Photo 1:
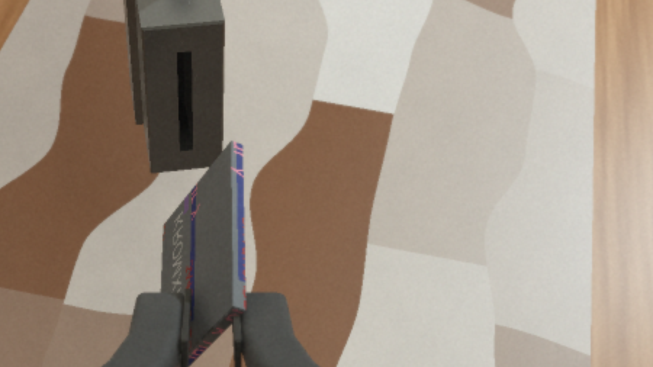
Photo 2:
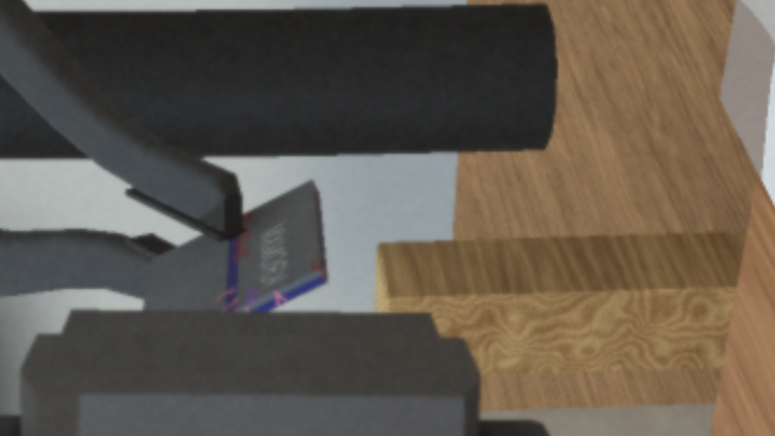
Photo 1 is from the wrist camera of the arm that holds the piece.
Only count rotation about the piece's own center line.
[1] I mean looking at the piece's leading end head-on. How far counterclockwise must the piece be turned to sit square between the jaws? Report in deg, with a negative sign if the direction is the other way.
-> -28

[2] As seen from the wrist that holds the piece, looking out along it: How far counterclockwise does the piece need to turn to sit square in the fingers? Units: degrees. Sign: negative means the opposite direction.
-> 28

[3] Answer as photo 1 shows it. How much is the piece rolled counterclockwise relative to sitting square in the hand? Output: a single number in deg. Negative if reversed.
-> -28

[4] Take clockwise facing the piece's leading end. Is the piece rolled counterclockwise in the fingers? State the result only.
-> Yes
